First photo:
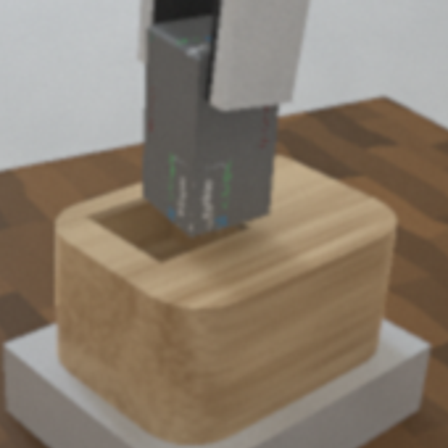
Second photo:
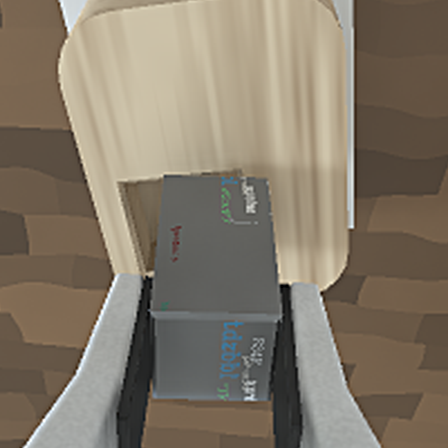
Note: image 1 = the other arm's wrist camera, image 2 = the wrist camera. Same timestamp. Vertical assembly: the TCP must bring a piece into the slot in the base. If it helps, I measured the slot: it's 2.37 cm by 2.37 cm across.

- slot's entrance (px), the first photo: (167, 222)
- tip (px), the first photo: (205, 208)
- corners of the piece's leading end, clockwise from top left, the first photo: (146, 199), (217, 181), (264, 217), (191, 237)
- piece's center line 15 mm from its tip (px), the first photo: (208, 146)
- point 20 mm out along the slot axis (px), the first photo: (170, 138)
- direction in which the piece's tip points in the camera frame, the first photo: [-0.04, 0.90, 0.43]
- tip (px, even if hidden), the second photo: (213, 216)
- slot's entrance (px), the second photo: (188, 227)
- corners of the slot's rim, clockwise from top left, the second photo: (123, 186), (237, 174), (248, 265), (145, 275)
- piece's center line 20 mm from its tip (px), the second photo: (213, 279)
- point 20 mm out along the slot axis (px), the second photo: (182, 286)
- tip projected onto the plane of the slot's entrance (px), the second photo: (214, 204)
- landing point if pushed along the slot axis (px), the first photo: (204, 226)
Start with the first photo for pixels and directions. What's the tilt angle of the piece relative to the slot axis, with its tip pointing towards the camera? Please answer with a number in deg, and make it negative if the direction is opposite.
-2
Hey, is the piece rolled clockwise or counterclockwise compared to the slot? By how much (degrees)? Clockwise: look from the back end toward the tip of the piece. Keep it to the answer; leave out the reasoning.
10° clockwise
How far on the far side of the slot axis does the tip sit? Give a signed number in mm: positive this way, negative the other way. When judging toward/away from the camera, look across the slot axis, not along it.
-1.2
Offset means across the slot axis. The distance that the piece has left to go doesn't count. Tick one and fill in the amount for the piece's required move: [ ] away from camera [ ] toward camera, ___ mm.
Away from camera, 1.2 mm
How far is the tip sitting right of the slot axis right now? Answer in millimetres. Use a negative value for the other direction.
8.0
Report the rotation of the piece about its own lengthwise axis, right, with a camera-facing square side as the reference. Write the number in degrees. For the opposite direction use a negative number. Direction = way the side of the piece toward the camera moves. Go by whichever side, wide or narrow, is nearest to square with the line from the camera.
34
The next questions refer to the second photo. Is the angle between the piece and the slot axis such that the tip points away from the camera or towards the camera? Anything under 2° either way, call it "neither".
neither
